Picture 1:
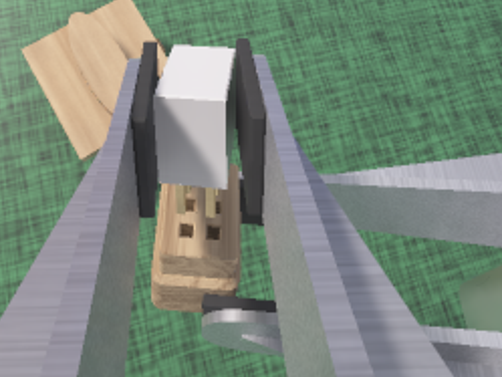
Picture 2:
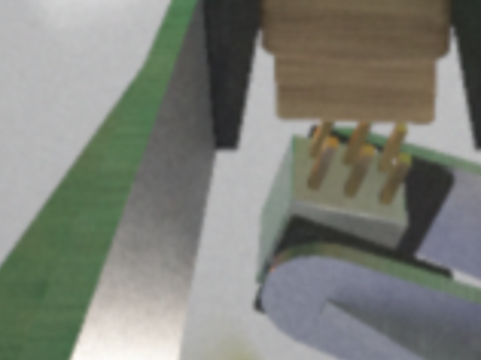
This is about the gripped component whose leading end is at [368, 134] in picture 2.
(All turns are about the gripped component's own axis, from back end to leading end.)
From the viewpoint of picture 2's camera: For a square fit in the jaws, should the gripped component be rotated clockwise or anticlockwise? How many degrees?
10° clockwise
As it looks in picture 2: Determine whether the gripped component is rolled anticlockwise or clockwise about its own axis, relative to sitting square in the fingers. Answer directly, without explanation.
anticlockwise
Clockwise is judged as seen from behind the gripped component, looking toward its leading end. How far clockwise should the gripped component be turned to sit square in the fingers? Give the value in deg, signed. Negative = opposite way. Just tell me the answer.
-10
